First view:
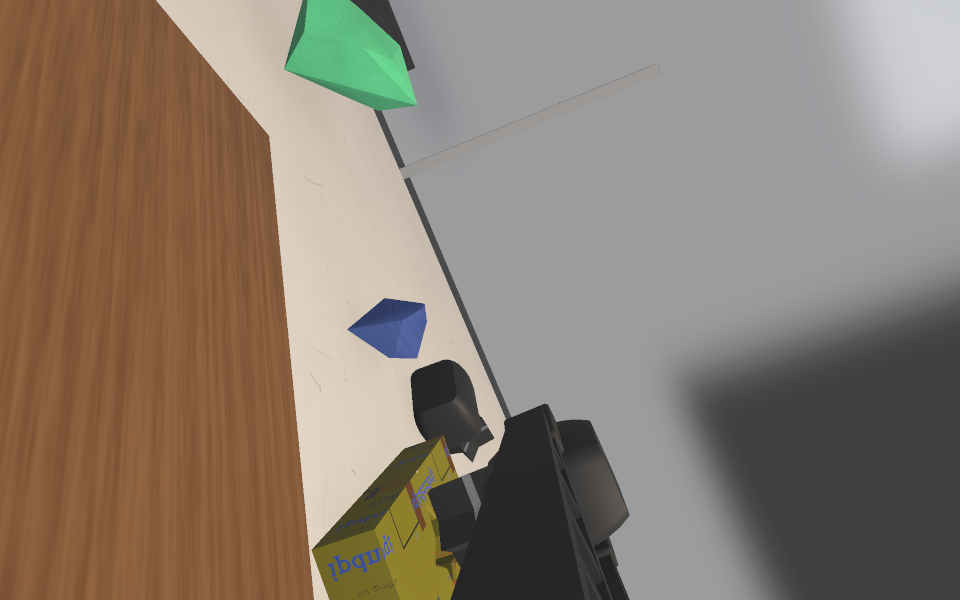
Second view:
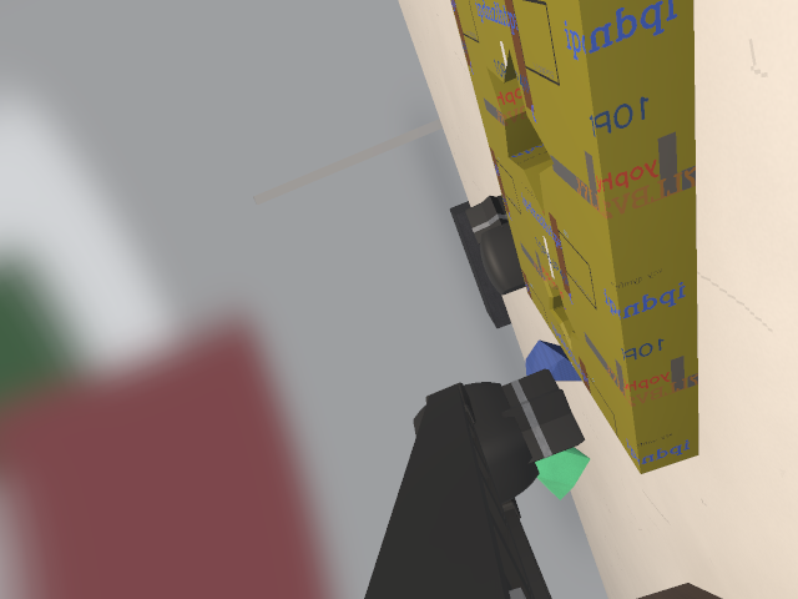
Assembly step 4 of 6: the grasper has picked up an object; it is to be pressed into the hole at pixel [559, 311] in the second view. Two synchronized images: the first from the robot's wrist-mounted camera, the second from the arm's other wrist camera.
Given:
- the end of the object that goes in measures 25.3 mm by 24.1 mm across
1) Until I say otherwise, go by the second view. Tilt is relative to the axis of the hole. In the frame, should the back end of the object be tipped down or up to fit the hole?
up
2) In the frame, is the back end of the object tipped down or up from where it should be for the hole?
down
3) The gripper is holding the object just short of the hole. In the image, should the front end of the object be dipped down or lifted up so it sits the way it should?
down
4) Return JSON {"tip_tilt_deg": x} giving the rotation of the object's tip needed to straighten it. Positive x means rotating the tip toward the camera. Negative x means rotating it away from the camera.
{"tip_tilt_deg": -2}
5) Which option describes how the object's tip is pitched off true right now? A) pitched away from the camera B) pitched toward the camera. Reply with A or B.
B
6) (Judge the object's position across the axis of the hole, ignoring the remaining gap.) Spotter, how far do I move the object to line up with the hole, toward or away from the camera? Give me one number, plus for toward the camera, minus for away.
-9.2 mm
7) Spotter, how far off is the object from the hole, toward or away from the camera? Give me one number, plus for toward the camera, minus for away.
+9.2 mm
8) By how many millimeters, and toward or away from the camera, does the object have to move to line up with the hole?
9.2 mm away from the camera.
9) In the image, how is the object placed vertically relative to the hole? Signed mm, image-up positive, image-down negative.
-28.7 mm
